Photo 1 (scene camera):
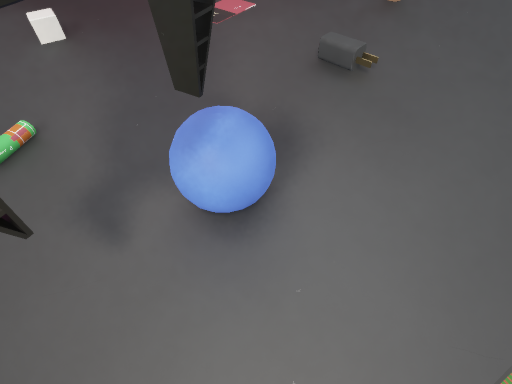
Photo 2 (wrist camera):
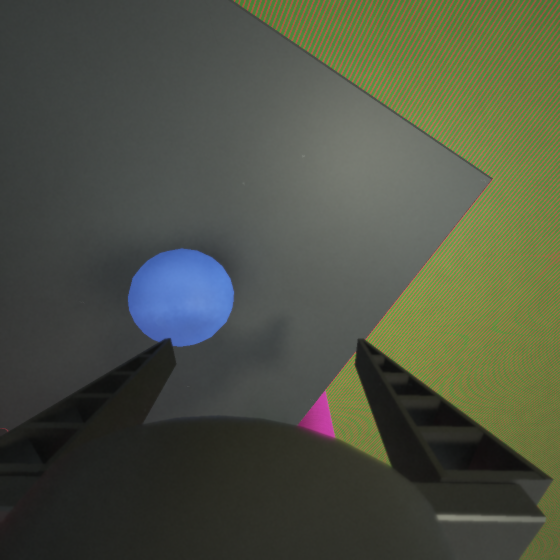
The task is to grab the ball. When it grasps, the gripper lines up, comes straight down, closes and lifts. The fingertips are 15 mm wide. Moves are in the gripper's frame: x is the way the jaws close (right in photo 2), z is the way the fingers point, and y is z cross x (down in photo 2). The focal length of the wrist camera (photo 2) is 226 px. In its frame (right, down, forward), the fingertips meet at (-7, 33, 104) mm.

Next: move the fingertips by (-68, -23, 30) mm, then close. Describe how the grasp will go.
It slips out as the fingers close.

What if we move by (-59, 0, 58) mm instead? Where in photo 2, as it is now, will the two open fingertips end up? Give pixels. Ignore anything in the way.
(129, 298) and (247, 298)

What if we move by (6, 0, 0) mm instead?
(186, 351) and (368, 352)

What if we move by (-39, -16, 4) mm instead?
(88, 317) and (271, 317)

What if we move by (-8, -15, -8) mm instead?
(139, 333) and (346, 333)

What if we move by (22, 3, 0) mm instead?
(221, 357) and (403, 358)

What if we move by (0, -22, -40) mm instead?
(89, 379) and (411, 381)

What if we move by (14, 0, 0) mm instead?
(204, 351) and (387, 352)
